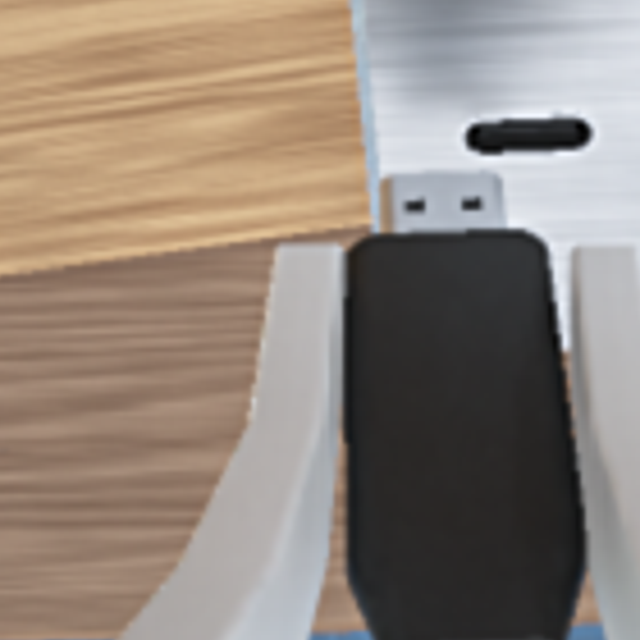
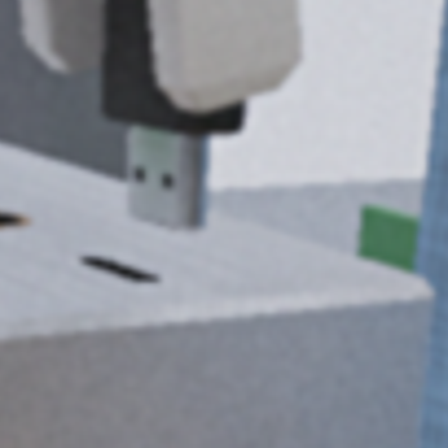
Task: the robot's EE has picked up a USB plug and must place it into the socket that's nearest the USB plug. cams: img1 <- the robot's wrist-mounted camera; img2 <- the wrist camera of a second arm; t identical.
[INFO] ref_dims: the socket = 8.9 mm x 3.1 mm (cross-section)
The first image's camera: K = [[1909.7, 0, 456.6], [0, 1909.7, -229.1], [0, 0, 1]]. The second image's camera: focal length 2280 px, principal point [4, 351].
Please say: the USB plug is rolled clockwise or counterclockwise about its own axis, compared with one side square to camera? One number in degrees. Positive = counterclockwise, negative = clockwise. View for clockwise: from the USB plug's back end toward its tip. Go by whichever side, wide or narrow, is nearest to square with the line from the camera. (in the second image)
33
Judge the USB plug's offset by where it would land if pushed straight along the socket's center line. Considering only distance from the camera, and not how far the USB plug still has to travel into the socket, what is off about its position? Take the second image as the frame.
It is too close to the camera
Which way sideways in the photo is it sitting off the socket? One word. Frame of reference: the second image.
right
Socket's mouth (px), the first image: [528, 135]
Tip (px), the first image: [440, 183]
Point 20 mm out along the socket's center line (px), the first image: [542, 363]
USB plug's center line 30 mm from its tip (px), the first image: [468, 579]
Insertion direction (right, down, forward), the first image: [-0.01, -0.52, 0.86]
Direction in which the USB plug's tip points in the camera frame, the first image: [-0.06, -0.52, 0.85]
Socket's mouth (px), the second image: [119, 270]
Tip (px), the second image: [166, 223]
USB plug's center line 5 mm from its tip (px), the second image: [169, 154]
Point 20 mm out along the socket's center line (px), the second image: [138, 0]
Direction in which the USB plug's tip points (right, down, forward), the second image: [-0.03, 0.98, 0.21]
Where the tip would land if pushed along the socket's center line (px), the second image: [160, 288]
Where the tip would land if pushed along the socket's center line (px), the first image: [440, 133]
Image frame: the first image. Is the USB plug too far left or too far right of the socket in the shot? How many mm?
Left, 6.0 mm
